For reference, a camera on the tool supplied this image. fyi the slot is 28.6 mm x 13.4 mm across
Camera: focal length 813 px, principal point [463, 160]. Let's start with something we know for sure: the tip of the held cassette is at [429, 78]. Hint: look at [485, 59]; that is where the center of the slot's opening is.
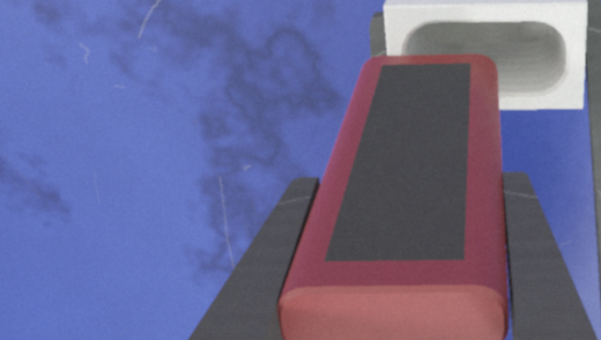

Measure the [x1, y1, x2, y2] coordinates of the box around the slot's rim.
[405, 22, 566, 94]

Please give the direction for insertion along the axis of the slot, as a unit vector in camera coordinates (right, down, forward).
[0.05, -0.47, 0.88]

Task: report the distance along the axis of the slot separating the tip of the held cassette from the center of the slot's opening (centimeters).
0.04 cm

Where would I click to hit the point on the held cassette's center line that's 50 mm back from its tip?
[406, 229]

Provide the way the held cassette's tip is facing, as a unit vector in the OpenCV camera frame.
[0.02, -0.47, 0.88]

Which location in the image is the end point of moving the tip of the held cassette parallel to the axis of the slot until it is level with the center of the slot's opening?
[429, 77]

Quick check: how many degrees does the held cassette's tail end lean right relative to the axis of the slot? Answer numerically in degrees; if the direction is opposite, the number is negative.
1

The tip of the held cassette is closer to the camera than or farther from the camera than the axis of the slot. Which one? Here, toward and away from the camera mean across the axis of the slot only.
Farther

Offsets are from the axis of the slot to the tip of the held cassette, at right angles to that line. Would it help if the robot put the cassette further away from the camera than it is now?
No
